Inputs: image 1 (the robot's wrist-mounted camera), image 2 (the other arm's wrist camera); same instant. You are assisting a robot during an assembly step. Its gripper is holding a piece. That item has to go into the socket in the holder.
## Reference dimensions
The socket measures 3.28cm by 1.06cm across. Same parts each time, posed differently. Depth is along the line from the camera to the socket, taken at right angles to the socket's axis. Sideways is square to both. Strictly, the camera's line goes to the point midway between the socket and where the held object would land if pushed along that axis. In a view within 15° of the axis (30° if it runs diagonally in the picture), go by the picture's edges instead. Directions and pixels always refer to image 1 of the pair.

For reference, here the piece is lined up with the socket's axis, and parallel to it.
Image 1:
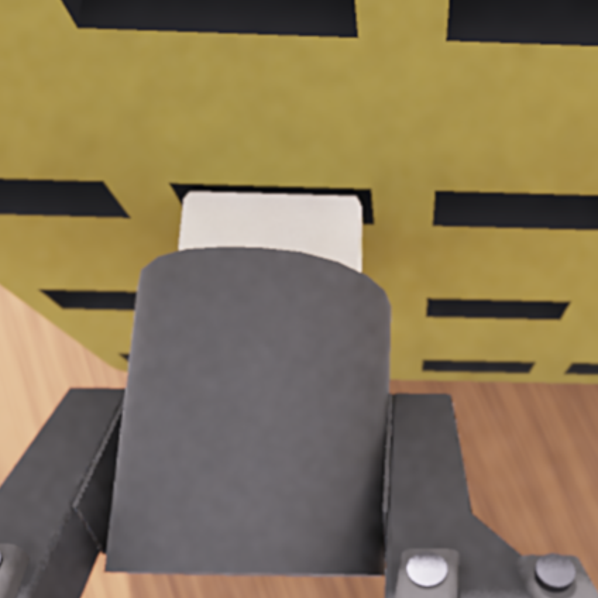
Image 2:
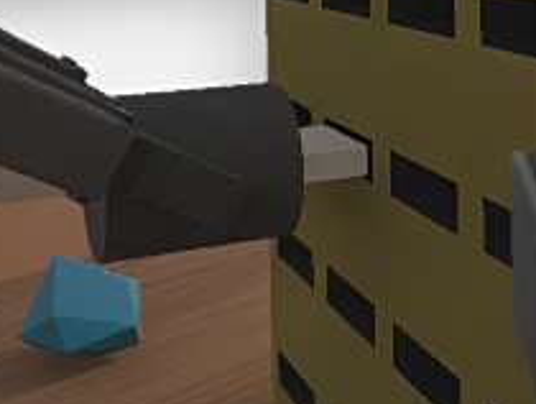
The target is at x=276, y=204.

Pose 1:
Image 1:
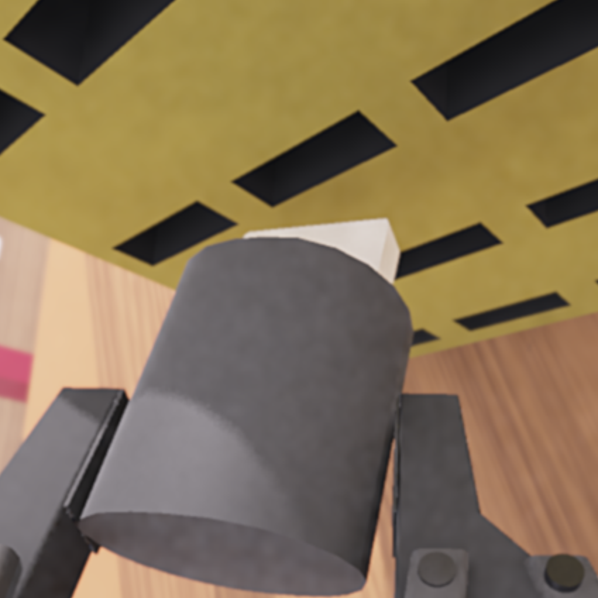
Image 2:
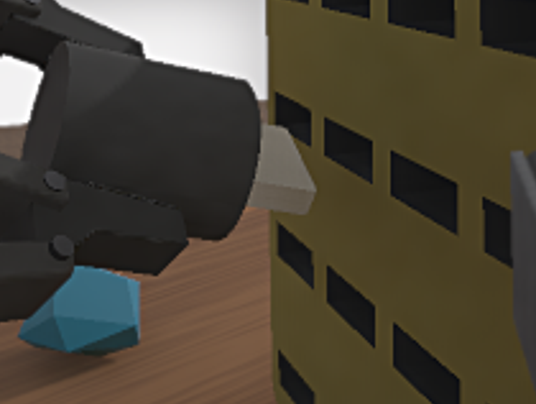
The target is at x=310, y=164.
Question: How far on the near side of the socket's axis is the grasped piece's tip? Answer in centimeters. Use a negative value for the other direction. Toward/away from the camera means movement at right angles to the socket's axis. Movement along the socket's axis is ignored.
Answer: -0.3
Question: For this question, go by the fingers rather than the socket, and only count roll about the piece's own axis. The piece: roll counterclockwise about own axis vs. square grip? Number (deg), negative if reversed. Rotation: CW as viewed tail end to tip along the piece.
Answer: 16
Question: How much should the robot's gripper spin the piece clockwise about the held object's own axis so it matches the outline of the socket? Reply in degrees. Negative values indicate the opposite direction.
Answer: -20
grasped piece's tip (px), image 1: x=321, y=238

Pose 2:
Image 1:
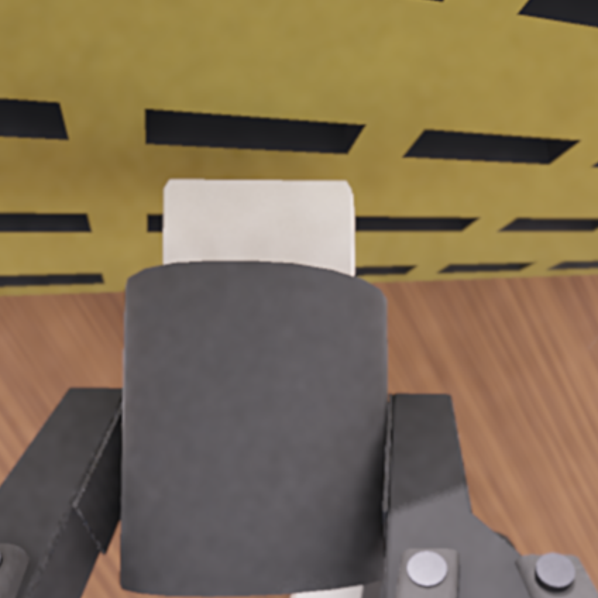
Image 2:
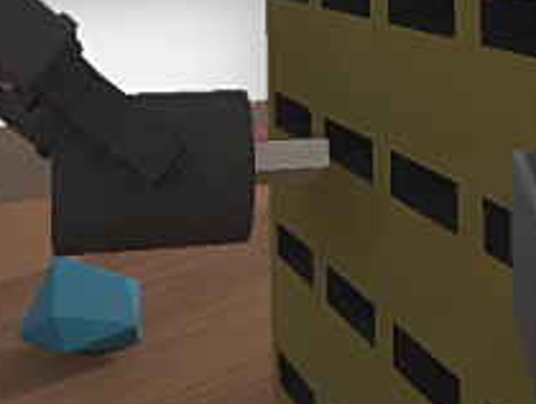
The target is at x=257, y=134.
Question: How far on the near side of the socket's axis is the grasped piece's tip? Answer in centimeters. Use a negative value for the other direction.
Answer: -0.2
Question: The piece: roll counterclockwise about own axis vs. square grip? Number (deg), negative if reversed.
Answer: -1
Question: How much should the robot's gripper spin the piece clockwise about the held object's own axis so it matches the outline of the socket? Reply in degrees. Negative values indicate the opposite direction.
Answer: 21
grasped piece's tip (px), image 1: x=262, y=190

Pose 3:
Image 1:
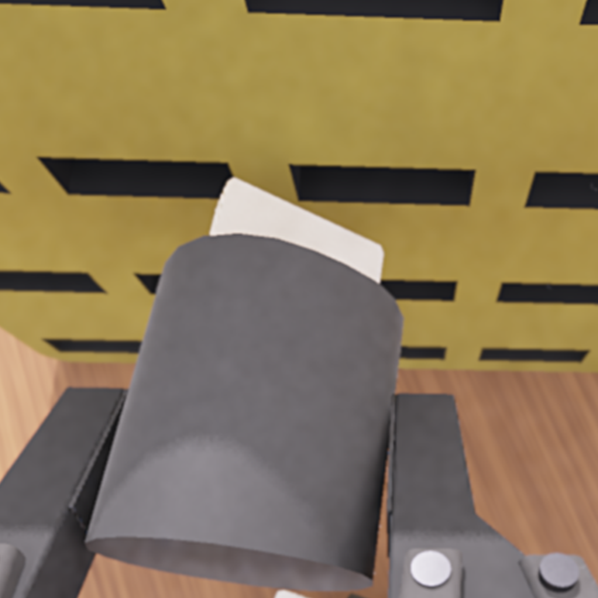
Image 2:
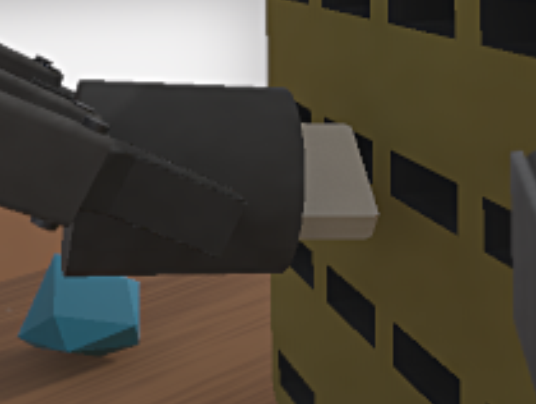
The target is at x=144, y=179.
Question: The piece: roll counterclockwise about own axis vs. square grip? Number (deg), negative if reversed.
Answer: -30
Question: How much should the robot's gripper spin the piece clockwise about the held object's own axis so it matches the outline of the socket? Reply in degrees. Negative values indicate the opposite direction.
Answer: -30
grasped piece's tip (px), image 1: x=304, y=223

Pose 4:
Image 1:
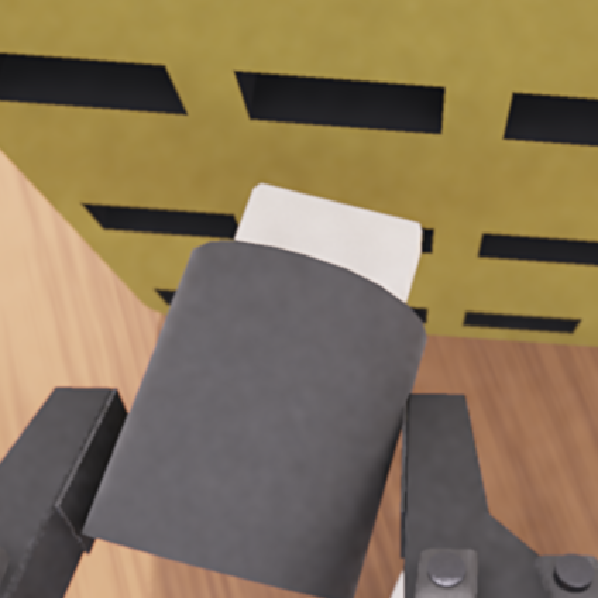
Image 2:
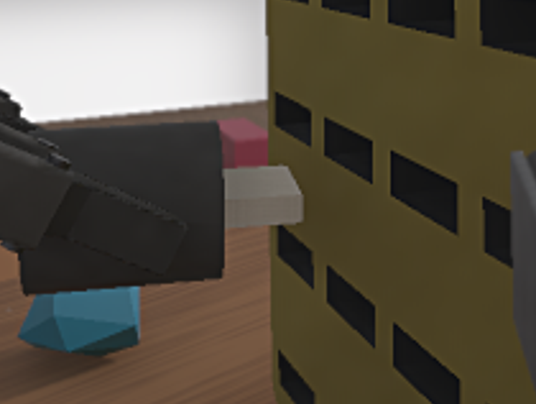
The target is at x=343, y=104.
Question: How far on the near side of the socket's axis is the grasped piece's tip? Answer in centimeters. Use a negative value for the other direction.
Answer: -0.9
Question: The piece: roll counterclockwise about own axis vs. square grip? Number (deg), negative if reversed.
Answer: 0
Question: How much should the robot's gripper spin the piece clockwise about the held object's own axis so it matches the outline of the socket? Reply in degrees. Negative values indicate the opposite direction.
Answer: 0
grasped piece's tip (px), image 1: x=341, y=214
